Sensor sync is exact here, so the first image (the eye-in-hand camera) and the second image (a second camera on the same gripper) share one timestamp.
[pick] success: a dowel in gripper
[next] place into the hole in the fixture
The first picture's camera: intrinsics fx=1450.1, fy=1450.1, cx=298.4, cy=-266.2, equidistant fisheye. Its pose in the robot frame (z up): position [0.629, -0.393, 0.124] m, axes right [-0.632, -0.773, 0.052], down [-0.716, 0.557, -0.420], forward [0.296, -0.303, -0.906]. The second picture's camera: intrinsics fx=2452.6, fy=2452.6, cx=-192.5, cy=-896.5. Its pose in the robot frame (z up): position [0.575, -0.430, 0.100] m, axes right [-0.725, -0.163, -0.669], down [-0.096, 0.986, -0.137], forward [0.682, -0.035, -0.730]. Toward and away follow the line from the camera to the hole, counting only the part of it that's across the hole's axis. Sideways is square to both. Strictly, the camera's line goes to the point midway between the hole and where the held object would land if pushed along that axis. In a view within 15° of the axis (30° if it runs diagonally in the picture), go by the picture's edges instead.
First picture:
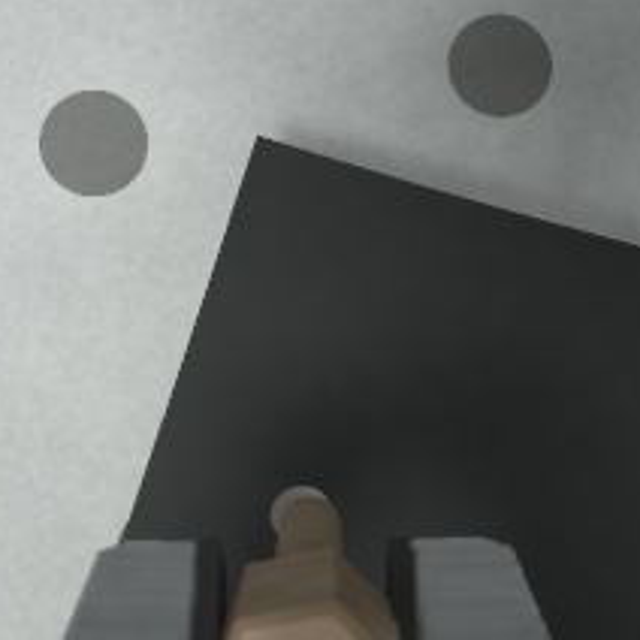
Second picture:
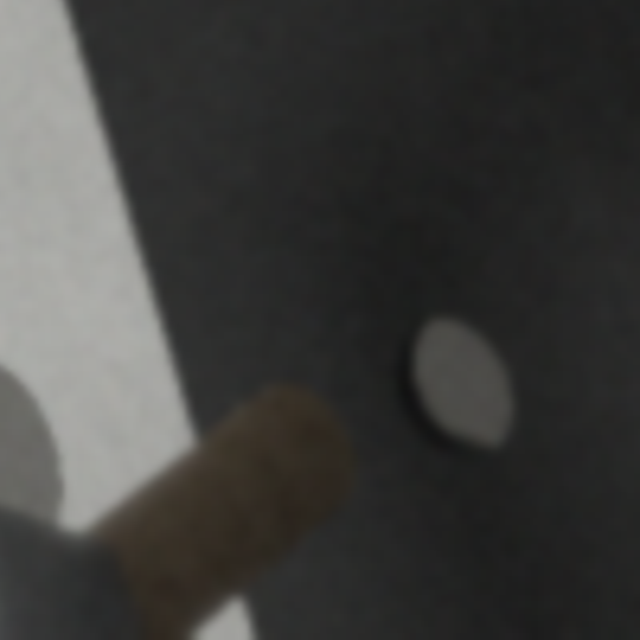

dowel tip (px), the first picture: (310, 524)
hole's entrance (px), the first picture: (302, 516)
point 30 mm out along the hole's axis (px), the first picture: (331, 569)
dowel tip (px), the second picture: (300, 448)
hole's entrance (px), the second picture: (452, 389)
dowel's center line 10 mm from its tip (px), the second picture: (142, 579)
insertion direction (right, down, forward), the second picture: [0.67, 0.14, 0.73]
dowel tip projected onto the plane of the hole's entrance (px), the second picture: (444, 376)
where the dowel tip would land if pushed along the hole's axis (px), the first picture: (302, 509)
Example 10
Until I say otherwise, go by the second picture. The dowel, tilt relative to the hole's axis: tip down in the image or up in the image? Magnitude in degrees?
up, 7 degrees
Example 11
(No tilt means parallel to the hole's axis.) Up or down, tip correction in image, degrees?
Down 7°
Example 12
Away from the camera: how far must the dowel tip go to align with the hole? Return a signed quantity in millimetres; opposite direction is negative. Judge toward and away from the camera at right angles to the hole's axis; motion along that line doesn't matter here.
0
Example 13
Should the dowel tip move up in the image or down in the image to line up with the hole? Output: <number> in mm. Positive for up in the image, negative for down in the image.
0
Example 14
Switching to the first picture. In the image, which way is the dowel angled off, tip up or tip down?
Tip up
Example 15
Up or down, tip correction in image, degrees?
Down 7°
